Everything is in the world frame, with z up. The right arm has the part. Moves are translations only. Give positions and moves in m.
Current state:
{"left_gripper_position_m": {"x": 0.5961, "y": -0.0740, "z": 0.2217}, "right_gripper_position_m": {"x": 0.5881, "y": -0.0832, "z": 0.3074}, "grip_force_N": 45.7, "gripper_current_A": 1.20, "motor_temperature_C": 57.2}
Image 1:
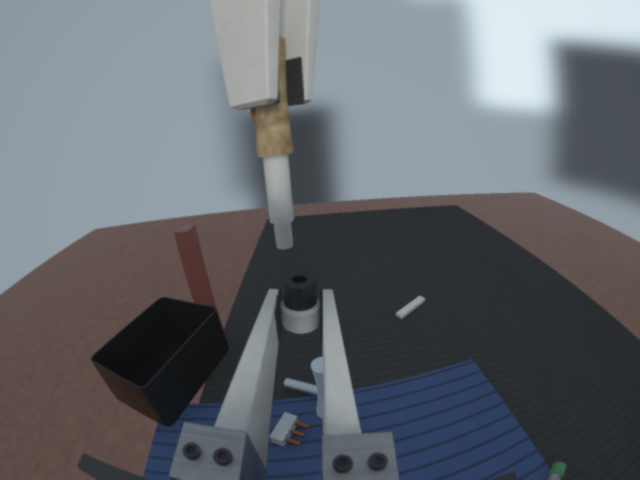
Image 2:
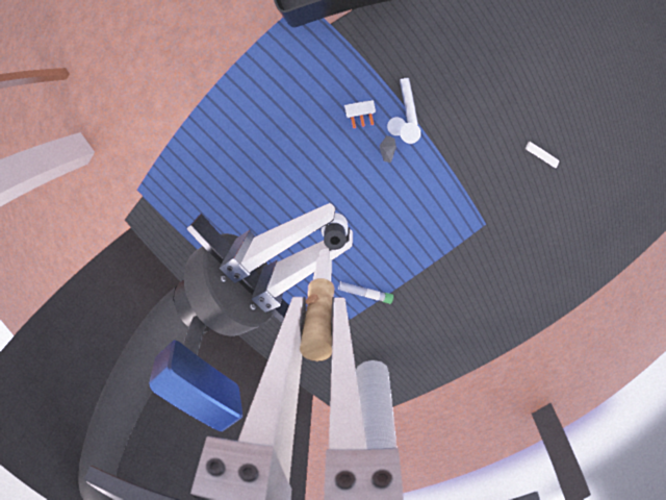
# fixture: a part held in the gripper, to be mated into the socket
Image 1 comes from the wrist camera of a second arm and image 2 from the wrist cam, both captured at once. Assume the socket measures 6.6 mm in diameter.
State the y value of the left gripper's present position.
-0.0740 m
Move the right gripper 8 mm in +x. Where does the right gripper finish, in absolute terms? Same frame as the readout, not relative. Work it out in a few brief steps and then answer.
Now at {"x": 0.5881, "y": -0.0832, "z": 0.3074}
Move by {"x": 0.0080, "y": 0.0000, "z": 0.0000}
x: 0.5881 + 0.0080 = 0.5961
y: -0.0832 + 0.0000 = -0.0832
z: 0.3074 + 0.0000 = 0.3074
Answer: {"x": 0.5961, "y": -0.0832, "z": 0.3074}
